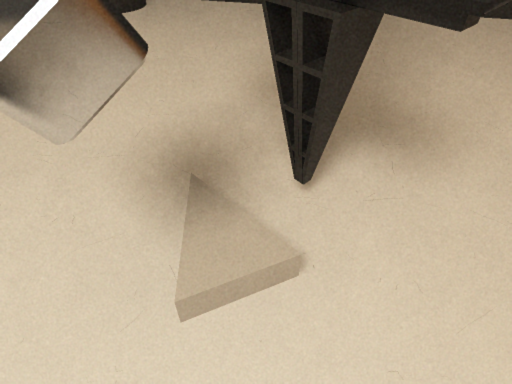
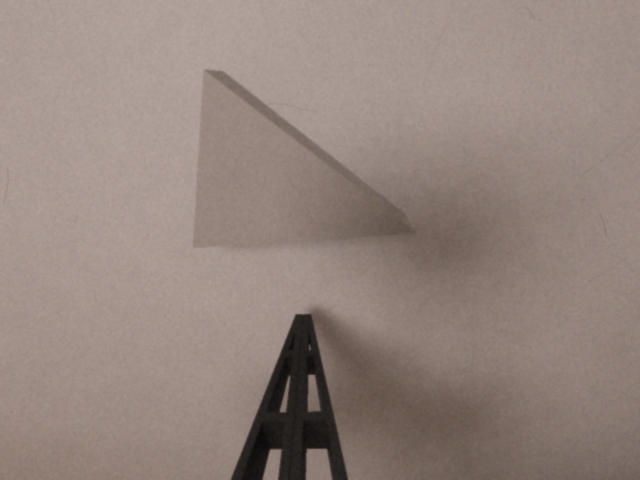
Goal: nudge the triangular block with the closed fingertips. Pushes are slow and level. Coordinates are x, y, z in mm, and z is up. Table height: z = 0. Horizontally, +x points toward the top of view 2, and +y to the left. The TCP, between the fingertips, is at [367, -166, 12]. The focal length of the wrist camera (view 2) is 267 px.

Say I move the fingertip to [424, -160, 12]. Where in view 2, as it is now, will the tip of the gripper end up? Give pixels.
[283, 208]

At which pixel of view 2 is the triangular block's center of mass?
[279, 186]

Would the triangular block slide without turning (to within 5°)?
Yes.
